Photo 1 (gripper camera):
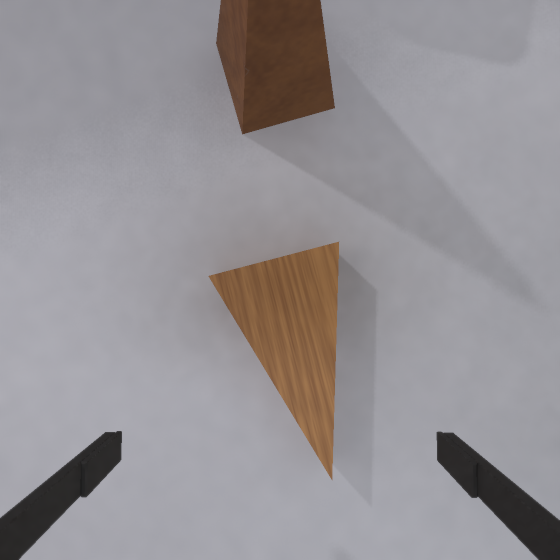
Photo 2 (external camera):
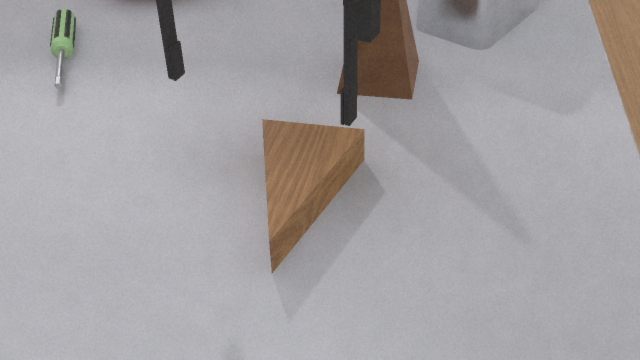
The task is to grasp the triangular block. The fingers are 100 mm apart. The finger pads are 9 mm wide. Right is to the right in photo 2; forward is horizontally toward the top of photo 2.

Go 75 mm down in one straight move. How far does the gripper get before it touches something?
All the way
